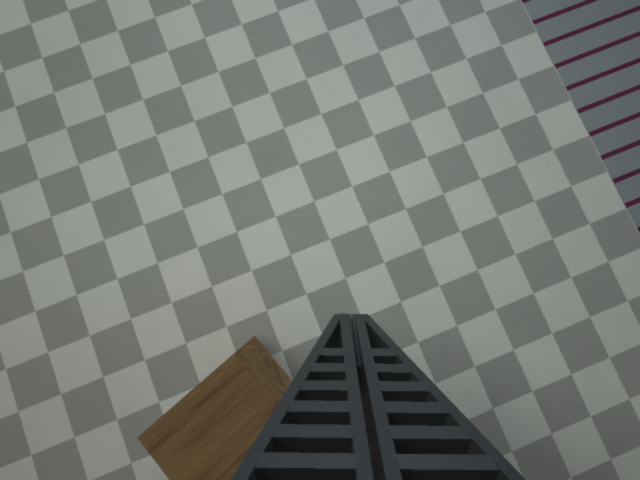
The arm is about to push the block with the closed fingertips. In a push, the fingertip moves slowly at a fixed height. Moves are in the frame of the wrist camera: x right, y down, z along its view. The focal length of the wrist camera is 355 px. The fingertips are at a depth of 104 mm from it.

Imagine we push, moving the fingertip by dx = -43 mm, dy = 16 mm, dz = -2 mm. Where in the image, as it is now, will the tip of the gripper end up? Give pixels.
(201, 383)

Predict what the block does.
It slides, and turns counterclockwise by about 40° (seen from above).
